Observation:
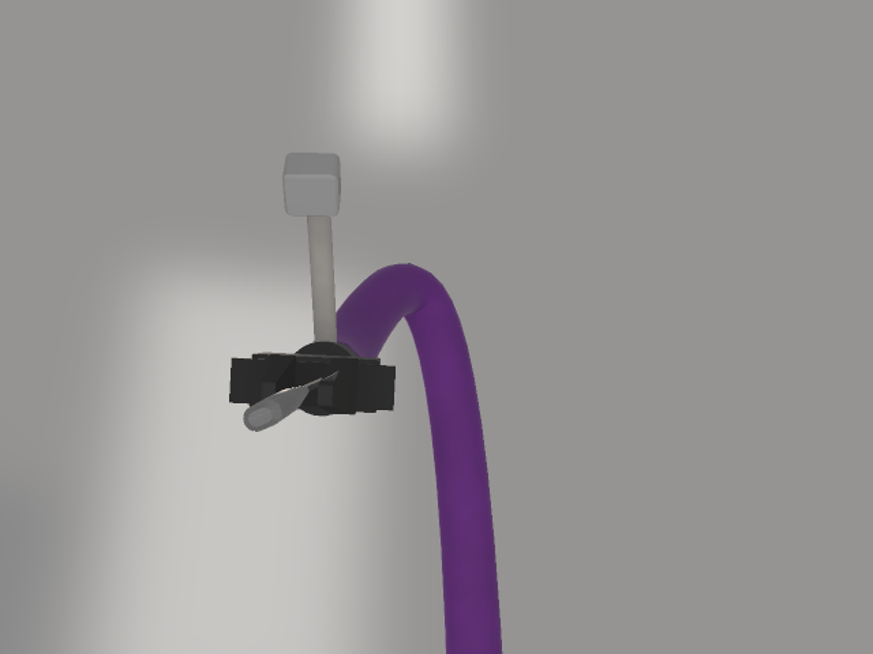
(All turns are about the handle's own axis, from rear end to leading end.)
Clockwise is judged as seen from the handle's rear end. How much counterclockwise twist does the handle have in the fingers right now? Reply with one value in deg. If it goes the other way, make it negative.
-26
